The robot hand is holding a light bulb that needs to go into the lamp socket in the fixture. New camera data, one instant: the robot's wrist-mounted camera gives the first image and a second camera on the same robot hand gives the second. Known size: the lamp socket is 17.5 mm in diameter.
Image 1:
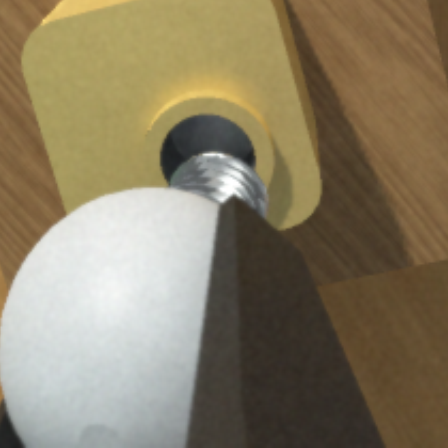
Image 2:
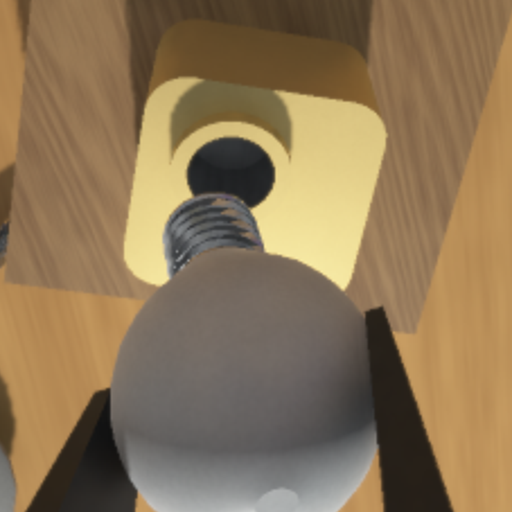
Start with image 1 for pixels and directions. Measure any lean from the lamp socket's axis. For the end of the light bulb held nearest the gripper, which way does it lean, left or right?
left
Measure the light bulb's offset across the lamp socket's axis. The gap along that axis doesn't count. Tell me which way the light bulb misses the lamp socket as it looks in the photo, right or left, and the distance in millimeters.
Right, 3.1 millimeters
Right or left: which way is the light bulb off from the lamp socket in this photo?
It's off to the right.
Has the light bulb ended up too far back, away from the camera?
No
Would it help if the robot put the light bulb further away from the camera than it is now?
Yes
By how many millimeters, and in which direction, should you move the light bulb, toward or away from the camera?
1.8 mm away from the camera
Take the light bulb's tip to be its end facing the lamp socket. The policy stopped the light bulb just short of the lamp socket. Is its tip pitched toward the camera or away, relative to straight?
Its tip is pitched toward the camera.
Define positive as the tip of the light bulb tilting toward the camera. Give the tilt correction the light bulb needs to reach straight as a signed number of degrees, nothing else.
-5.2
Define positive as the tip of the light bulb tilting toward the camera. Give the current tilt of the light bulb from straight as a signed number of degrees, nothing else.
5.2
